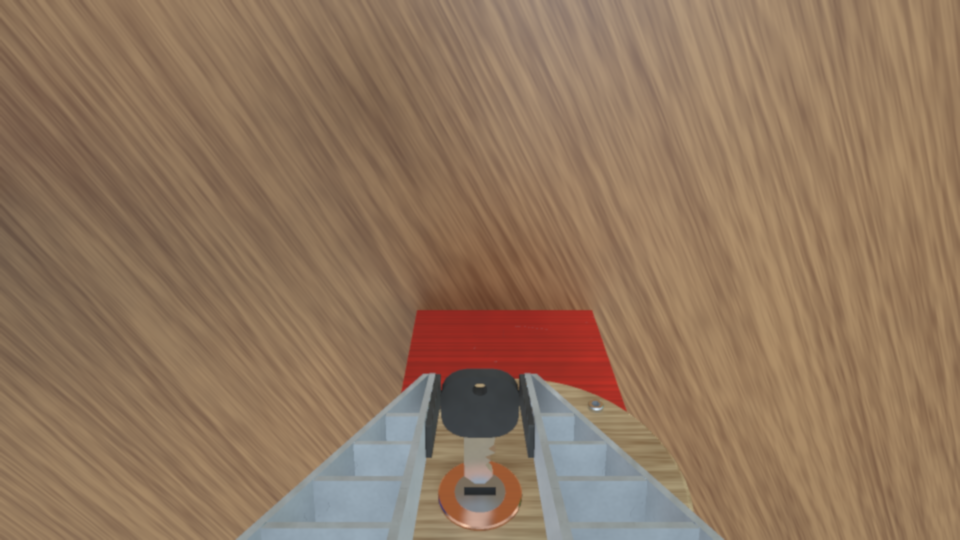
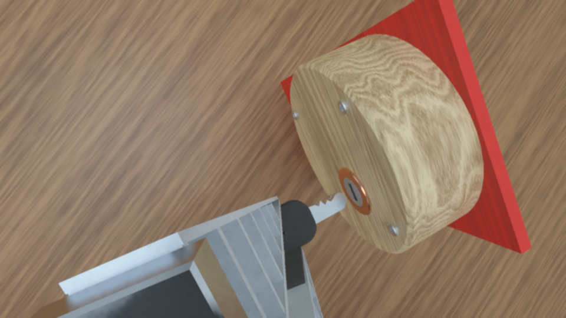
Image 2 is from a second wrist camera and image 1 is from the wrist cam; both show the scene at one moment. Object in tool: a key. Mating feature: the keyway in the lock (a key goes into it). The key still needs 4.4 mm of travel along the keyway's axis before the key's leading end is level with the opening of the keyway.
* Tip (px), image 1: [480, 480]
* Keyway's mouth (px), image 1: [480, 491]
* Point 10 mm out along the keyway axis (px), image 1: [480, 466]
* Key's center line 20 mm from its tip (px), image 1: [480, 428]
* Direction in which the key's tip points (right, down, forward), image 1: [0.00, 0.89, 0.46]
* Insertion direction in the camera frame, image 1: [0.00, 0.89, 0.46]
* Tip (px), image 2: [344, 196]
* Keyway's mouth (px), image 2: [352, 192]
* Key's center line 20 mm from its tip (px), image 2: [307, 216]
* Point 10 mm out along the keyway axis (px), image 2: [334, 201]
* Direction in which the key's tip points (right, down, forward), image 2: [0.88, -0.44, 0.20]
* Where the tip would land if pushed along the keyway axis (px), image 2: [352, 192]
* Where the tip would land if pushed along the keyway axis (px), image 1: [480, 490]
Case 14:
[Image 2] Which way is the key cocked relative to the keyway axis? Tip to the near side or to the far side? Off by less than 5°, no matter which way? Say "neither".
neither
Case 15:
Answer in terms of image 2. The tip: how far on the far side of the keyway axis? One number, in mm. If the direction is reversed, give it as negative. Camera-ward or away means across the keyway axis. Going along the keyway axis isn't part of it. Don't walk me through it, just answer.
+0.1
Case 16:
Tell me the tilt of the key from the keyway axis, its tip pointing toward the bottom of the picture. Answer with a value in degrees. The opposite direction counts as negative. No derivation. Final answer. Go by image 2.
0
